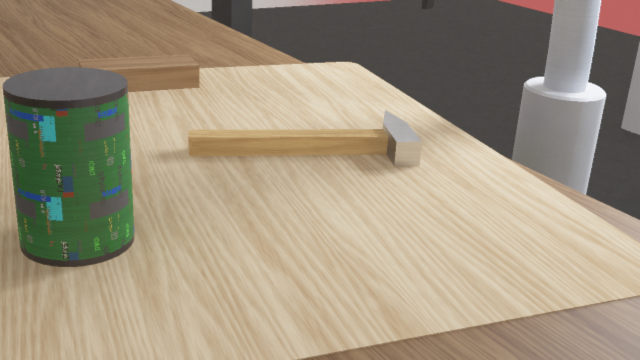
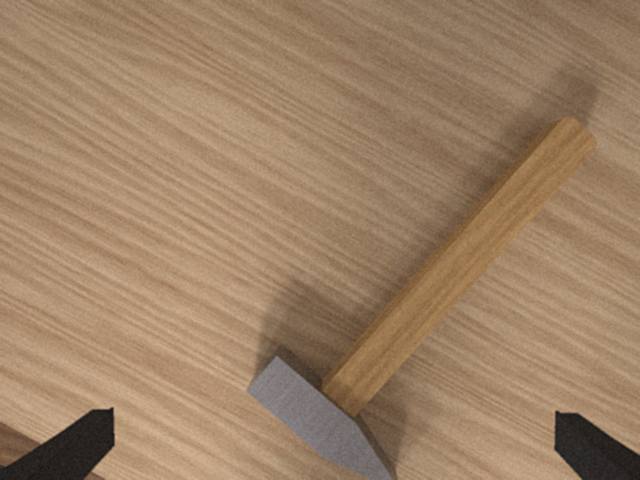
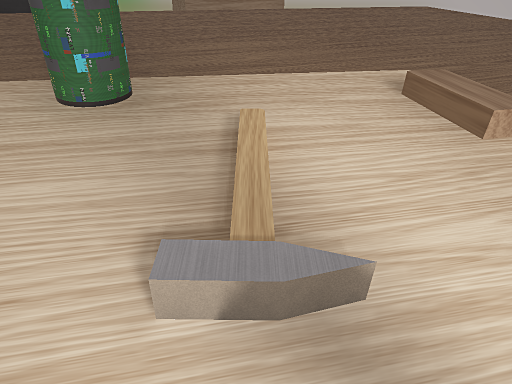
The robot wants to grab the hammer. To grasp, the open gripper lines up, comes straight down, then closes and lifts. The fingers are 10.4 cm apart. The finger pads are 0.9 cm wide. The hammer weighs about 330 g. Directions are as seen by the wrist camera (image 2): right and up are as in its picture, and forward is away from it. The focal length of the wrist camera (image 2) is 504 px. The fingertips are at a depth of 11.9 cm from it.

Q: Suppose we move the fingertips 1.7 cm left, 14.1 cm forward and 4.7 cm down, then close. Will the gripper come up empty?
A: No

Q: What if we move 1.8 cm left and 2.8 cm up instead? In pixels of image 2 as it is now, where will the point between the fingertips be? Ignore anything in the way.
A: (254, 310)

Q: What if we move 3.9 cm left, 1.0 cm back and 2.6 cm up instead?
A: (152, 326)

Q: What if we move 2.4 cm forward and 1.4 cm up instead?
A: (330, 348)

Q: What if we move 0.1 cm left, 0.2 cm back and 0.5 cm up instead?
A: (328, 410)

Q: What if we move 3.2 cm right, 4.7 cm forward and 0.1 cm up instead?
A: (424, 373)

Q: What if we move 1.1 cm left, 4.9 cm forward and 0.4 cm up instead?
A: (295, 361)

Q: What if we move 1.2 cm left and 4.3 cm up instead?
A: (280, 247)
